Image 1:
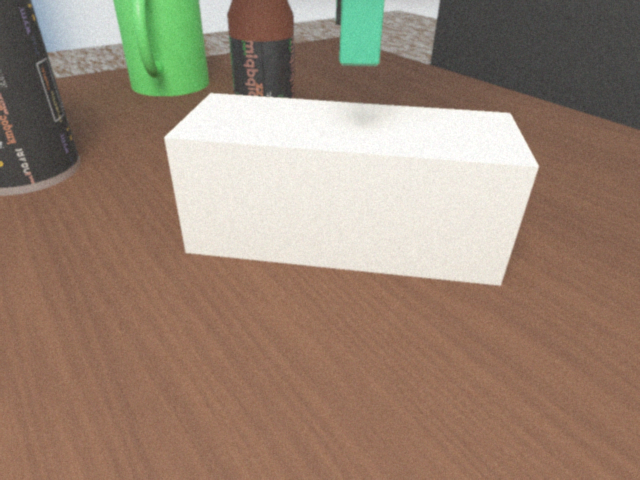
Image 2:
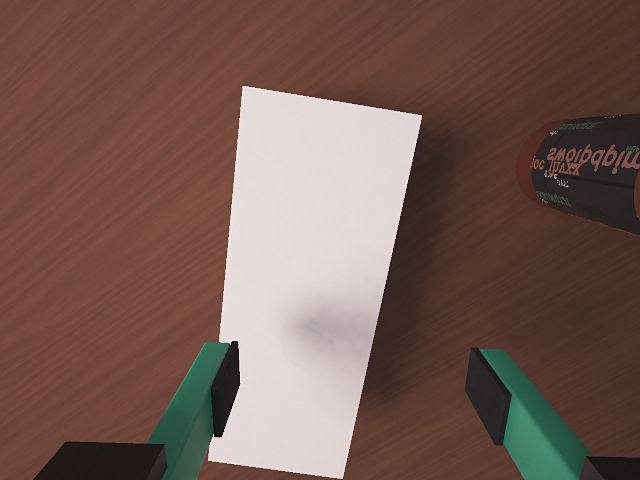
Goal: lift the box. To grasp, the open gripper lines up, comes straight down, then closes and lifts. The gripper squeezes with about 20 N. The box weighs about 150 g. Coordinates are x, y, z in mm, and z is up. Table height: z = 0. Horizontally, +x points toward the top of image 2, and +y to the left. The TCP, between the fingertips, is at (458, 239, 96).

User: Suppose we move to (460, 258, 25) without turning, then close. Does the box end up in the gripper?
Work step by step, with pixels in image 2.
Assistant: Open fingertips: (234, 274) and (375, 278)
Their height above the table: 25 mm
Way in: clear.
The fingers overlap it by 38 mm from their tips.
Width at the pads: 63 mm
Once gripped, the pads press on it about 10° from head-on.
Weight: about 150 g
Center of mass: (304, 281), 1 mm horizontally from the middle of where it's gripped
The pads can hold that.
Answer: Yes.

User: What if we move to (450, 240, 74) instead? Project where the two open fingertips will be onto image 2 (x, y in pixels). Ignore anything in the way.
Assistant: (252, 347) and (440, 352)

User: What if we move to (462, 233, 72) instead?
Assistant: (272, 314) and (461, 319)

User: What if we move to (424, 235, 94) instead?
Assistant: (258, 449) and (465, 455)
